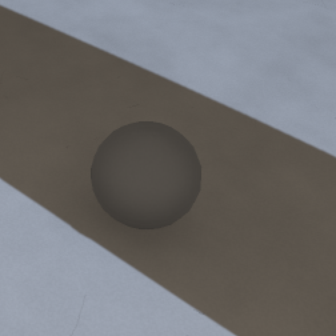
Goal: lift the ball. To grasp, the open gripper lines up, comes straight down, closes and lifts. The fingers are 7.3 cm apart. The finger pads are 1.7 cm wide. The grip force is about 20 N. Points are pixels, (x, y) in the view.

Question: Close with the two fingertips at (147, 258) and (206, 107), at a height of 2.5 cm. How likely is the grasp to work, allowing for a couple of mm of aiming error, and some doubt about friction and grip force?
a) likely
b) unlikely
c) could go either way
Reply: c
